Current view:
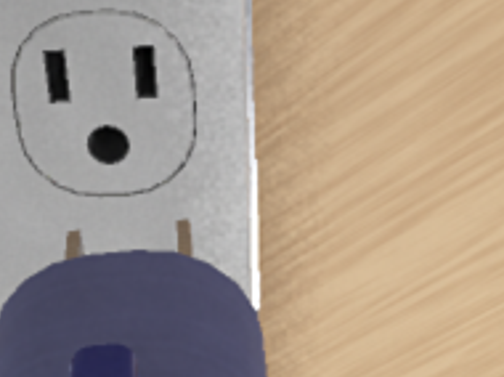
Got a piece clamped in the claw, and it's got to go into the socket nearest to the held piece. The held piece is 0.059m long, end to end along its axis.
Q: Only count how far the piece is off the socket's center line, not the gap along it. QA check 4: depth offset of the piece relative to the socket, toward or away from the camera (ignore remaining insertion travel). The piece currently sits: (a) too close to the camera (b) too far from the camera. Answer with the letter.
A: a
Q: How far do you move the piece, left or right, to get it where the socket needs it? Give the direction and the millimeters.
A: 7.1 mm left
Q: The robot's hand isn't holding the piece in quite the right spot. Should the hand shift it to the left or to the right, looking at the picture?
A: It should shift it to the left.
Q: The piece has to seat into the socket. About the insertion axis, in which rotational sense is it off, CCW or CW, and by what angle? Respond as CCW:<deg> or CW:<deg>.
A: CCW:3
